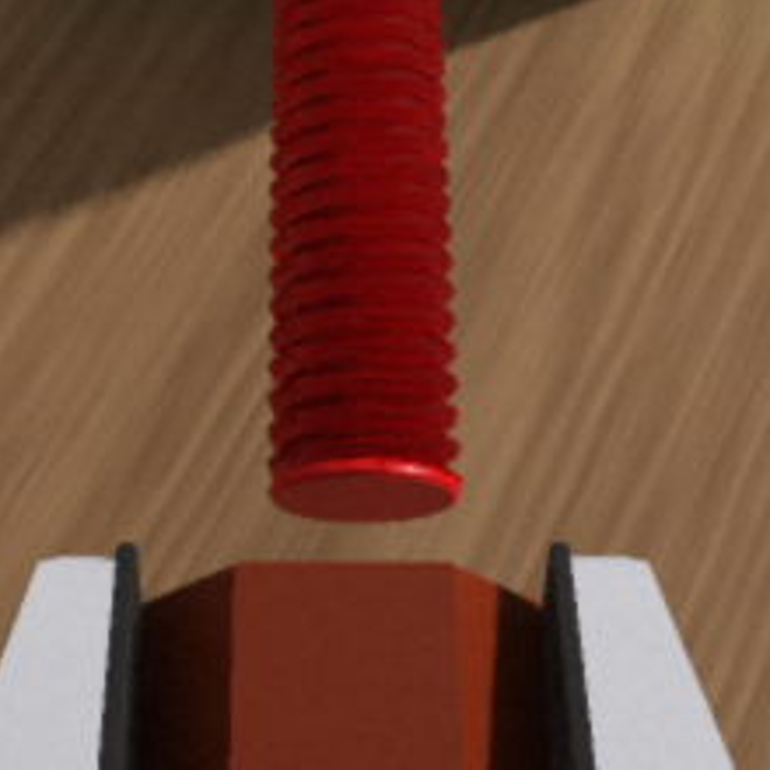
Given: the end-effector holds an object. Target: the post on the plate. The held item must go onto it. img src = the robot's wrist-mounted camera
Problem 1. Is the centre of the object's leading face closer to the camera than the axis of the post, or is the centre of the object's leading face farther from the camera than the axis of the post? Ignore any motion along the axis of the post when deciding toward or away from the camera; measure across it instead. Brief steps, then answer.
Leading end at (341, 602), post at (364, 500)
Gap along the axis ≈ 7.1 mm
Pushed straight on, it lands at (340, 467)
Its miss has a component of 33.8 px closer to the camera
Scale that way ≈ 4.54 px/mm
Offset = 33.8 / 4.54 = 7.4 mm
Answer: Closer
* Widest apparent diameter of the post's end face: 192 px
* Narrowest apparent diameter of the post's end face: 49 px
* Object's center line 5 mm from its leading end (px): (342, 703)
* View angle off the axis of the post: 76°
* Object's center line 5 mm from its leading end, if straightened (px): (342, 703)
